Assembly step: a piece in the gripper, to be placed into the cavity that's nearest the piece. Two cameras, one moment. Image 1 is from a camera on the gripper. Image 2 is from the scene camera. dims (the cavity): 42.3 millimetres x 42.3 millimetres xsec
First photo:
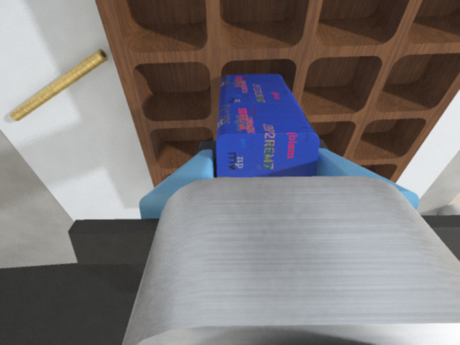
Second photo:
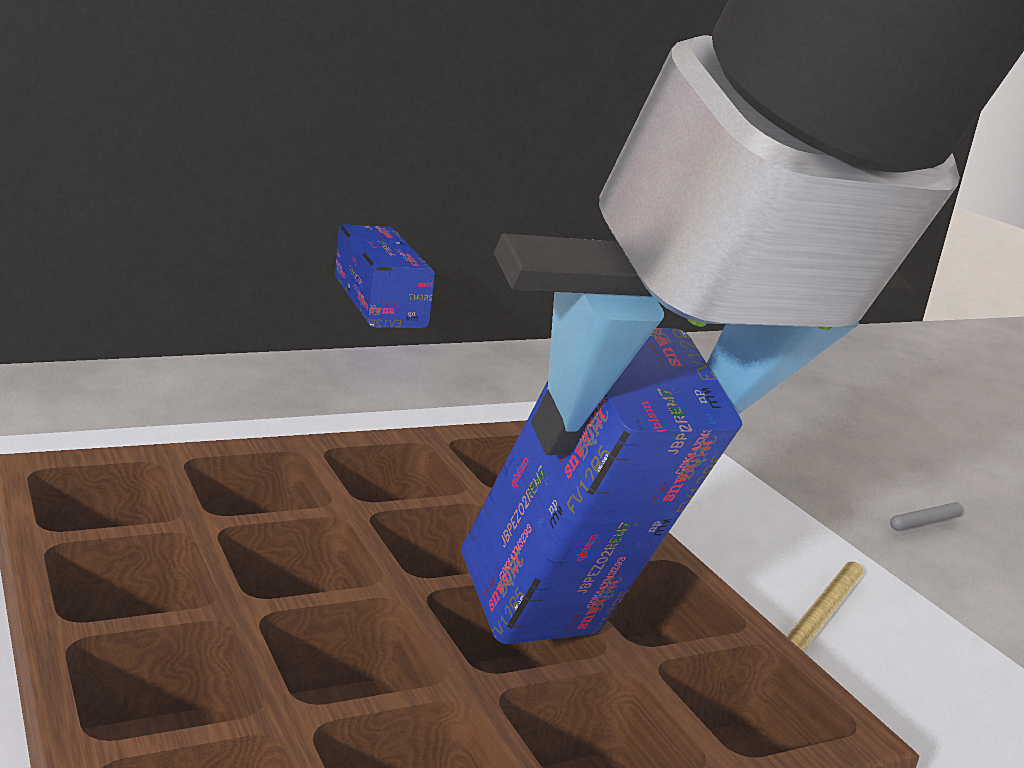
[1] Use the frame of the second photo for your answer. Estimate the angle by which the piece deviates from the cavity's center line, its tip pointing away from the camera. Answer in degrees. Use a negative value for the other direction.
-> 19
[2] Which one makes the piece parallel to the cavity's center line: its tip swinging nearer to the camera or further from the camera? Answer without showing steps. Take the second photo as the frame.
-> Nearer
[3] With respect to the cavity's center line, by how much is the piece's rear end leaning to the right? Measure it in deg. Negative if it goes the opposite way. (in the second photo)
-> 15
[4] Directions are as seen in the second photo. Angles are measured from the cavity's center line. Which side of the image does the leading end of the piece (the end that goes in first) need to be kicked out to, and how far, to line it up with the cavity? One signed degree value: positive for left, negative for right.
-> -15°
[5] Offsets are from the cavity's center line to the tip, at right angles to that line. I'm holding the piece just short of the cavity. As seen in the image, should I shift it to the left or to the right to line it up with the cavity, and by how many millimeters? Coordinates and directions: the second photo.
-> To the left, 2.8 mm
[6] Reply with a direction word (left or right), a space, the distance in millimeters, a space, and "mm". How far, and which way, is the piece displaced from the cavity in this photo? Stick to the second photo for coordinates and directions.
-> right 2.8 mm
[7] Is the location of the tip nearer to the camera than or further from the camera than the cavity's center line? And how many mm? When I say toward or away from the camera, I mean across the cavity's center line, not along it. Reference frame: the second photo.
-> Further, 3.9 mm
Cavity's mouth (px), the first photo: [257, 91]
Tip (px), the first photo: [251, 104]
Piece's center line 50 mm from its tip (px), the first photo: [258, 139]
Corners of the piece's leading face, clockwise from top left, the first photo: [220, 74], [283, 73], [279, 132], [222, 132]
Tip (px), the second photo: [531, 587]
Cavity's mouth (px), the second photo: [515, 622]
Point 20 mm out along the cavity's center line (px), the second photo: [525, 560]
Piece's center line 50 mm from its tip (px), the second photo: [600, 472]
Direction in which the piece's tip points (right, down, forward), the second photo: [-0.34, 0.70, 0.63]
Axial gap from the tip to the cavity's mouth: 9.8 mm
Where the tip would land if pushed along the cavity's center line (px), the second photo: [526, 616]
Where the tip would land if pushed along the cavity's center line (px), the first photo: [249, 93]
